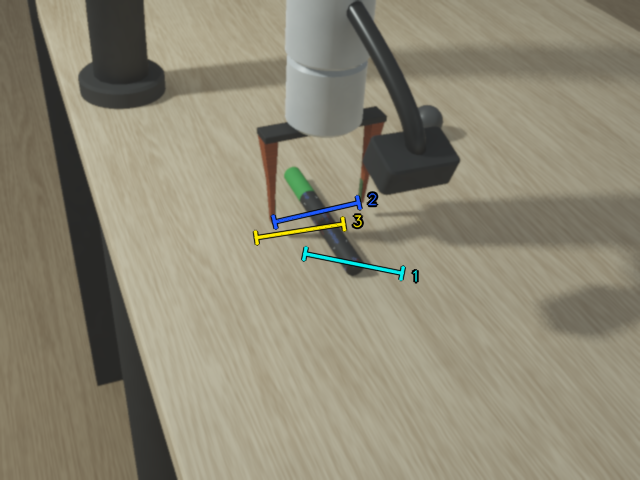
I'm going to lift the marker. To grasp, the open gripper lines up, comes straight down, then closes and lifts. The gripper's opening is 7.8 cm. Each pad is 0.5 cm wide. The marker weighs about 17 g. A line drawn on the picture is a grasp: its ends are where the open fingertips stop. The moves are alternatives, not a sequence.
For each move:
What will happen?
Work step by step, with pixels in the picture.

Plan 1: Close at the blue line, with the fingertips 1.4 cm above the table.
Open fingertips: [274, 221] and [358, 202]
Way in: clear.
The fingers overlap it by 0.2 cm from their tips.
They meet a corner or a slope.
That's too steep for friction to hold.
Answer: It slips out of the fingers as they lift.

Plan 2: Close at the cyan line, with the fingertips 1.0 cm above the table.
Open fingertips: [304, 253] and [402, 273]
Way in: clear.
The fingers overlap it by 0.6 cm from their tips.
They only catch its edge, so the first finger pushes it aside.
Answer: A finger catches its edge, and pushes it aside.
